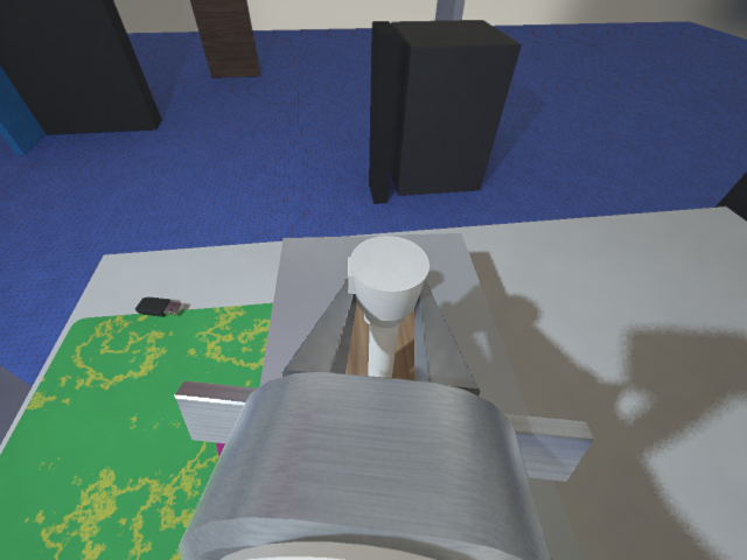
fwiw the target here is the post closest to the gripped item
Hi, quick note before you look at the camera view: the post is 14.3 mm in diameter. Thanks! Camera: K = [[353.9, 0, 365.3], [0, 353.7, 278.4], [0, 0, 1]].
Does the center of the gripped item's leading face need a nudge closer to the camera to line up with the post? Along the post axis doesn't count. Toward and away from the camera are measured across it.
no

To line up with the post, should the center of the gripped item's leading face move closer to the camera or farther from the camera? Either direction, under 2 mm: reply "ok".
farther

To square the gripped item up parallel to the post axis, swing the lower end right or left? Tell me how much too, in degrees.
1° right

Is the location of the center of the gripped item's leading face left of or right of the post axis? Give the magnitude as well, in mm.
0.2 mm left

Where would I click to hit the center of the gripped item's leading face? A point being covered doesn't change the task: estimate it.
(384, 311)

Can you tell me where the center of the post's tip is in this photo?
(384, 320)

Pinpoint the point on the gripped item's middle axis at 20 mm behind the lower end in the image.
(387, 281)

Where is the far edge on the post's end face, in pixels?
(385, 309)

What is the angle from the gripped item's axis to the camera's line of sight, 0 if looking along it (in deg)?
38

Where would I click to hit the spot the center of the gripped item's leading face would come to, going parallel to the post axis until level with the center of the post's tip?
(383, 326)
